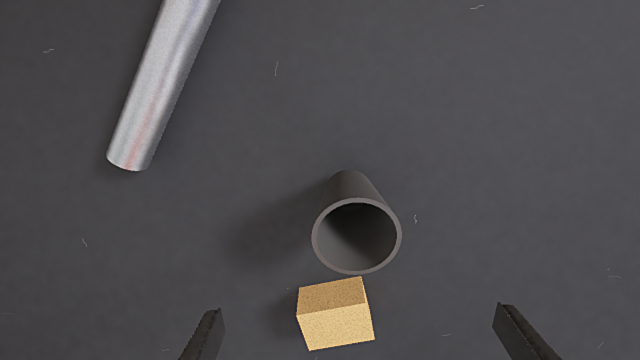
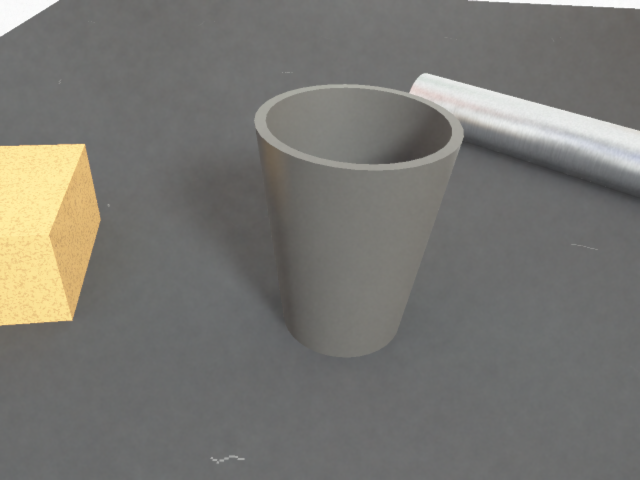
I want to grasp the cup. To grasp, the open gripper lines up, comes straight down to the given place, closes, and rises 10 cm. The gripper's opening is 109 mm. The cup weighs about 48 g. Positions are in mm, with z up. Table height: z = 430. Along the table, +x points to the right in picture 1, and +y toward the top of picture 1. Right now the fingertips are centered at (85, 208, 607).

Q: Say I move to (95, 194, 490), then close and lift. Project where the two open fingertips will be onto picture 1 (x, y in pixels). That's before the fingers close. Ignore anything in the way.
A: (284, 212) and (425, 208)

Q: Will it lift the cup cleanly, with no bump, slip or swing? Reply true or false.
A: true

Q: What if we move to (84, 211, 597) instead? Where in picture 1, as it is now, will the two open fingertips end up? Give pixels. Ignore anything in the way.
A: (229, 294) and (483, 289)

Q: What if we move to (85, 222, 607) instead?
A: (219, 292) and (502, 286)

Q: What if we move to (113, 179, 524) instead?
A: (306, 255) and (464, 251)
